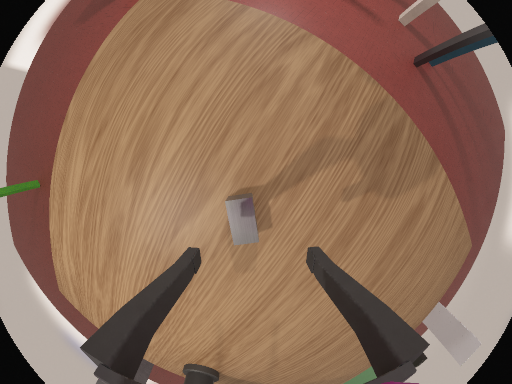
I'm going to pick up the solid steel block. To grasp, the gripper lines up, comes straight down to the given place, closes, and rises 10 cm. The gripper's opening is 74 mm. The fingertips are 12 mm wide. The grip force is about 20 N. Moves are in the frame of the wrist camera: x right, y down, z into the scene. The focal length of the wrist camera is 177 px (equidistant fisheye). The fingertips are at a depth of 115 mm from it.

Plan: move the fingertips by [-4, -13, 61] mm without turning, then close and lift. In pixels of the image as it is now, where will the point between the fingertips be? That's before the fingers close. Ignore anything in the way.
[250, 222]

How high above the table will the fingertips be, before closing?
13 mm

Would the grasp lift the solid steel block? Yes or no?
Yes

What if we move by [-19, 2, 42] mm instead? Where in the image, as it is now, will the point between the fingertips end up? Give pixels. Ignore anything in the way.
[233, 242]

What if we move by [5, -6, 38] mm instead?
[259, 235]
